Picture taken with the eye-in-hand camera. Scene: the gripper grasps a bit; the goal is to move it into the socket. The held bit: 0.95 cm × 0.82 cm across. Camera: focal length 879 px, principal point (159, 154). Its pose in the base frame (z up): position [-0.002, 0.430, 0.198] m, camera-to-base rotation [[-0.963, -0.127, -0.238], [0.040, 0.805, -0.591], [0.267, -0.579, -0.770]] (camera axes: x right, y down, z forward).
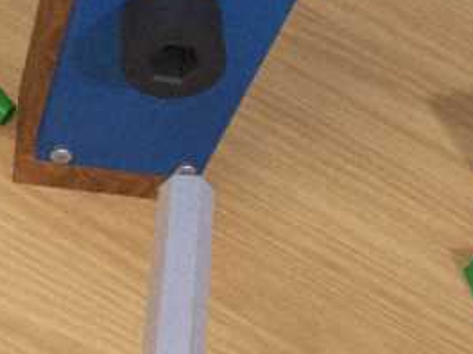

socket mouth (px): (173, 64)
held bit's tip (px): (187, 187)
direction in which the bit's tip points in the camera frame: [0.09, -0.78, 0.62]
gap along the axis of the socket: 30 mm
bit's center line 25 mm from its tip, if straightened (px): (196, 321)
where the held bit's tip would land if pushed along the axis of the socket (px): (177, 55)
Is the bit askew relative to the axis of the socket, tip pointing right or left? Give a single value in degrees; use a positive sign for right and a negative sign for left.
7
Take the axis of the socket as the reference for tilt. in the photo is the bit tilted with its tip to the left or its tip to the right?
right
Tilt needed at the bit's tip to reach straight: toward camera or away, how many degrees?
Toward, 2°
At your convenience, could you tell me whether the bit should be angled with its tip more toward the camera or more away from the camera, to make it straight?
Toward
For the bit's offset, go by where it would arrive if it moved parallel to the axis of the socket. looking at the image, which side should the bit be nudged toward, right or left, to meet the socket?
left
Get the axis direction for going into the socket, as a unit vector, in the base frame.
[0.00, -1.00, 0.00]
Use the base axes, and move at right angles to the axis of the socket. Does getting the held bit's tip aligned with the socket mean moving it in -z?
yes
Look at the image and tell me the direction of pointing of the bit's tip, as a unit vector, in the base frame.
[-0.13, -0.99, 0.00]
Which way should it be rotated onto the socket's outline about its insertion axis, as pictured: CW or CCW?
CW
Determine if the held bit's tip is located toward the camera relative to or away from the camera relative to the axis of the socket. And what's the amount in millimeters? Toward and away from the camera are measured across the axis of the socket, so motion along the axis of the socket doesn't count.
toward, 3 mm
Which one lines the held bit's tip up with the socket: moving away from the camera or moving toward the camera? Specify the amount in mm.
away, 3 mm
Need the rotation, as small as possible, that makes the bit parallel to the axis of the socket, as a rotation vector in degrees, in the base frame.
[0, 0, 8]
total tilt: 8 degrees
